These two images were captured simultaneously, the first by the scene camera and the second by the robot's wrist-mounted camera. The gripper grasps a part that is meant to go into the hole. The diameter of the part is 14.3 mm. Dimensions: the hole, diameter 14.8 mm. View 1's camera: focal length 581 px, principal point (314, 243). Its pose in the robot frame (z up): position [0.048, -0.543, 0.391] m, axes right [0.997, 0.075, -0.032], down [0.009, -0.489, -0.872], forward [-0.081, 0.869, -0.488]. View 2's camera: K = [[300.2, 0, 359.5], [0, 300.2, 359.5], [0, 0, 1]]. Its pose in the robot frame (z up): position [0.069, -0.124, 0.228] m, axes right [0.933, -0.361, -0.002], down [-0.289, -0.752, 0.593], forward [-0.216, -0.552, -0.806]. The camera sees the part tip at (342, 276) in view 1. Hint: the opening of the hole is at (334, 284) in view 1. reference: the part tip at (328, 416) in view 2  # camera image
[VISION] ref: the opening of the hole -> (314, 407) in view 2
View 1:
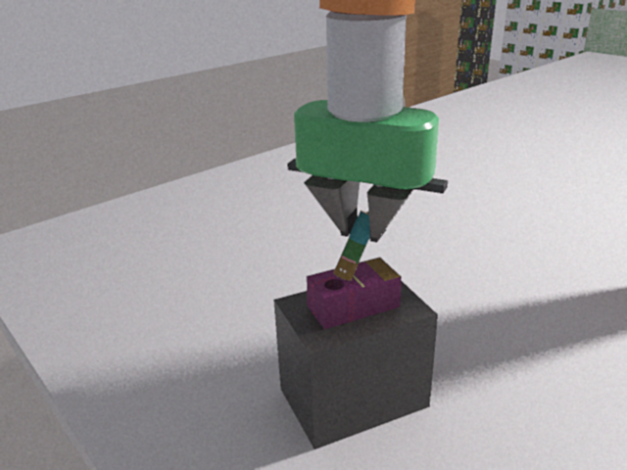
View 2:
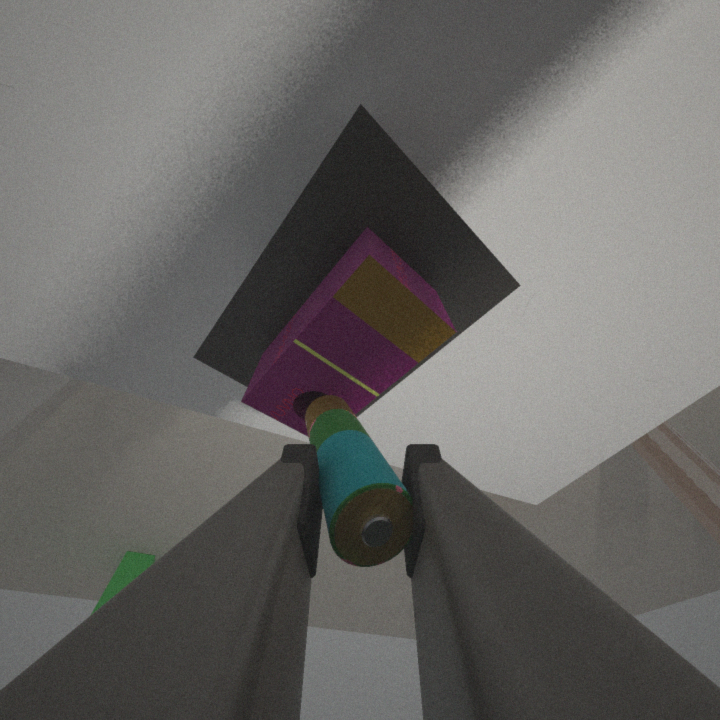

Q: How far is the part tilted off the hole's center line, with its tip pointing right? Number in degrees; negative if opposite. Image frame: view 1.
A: -24
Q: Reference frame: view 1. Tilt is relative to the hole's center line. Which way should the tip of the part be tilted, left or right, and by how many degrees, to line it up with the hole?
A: Right, 24 degrees
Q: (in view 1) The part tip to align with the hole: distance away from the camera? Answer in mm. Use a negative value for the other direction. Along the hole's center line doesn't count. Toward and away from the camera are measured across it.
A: -0.3
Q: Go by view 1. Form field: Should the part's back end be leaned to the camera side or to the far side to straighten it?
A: The back end should be leaned 19° to the camera side.
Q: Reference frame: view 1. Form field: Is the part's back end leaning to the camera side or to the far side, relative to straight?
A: The back end leans 19° to the far side.
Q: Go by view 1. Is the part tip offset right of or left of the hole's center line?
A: Right
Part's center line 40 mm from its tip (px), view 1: (364, 226)
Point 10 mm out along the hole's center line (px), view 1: (334, 272)
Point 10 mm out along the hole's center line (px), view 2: (310, 430)
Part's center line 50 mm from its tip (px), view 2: (375, 527)
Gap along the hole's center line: 6.6 mm
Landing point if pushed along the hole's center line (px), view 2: (329, 401)
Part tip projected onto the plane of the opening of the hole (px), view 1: (342, 284)
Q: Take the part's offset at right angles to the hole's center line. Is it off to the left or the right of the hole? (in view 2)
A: right
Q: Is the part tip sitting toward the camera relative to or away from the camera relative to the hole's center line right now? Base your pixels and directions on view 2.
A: Toward
